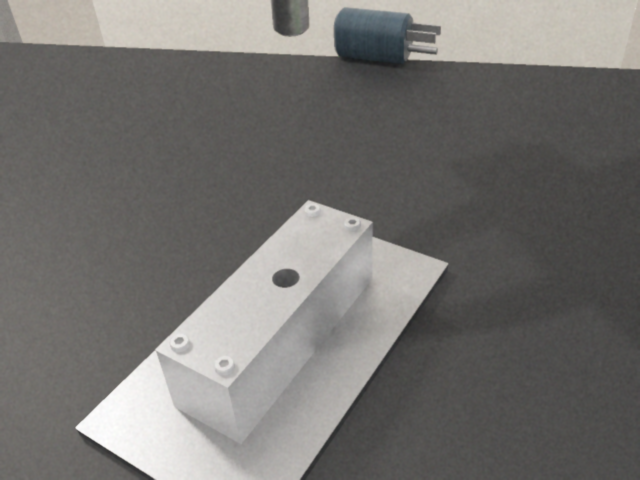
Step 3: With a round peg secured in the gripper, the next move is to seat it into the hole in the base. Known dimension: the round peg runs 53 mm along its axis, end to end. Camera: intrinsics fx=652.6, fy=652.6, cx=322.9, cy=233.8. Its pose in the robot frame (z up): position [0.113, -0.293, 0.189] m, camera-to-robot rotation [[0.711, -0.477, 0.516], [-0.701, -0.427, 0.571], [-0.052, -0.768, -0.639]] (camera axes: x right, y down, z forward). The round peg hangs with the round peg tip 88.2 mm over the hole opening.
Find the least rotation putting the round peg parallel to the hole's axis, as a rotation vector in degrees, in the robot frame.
[-3, 2, 0]
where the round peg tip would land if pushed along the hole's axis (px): [312, 277]
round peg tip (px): [291, 30]

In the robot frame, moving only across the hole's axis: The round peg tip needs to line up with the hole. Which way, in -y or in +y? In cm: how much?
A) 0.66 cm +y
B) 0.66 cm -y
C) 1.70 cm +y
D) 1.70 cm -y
A
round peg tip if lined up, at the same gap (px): [255, 31]
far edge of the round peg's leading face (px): [290, 23]

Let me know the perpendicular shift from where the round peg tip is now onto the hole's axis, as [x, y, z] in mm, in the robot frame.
[-6.6, 6.6, 0.0]

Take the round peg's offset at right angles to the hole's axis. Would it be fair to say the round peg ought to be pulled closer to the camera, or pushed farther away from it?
pushed
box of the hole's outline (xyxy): [271, 268, 299, 287]
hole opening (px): [285, 278]

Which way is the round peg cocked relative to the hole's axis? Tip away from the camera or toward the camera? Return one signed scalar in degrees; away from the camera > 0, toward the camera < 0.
4
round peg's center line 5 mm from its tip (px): [290, 11]
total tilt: 4 degrees
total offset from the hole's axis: 0.93 cm
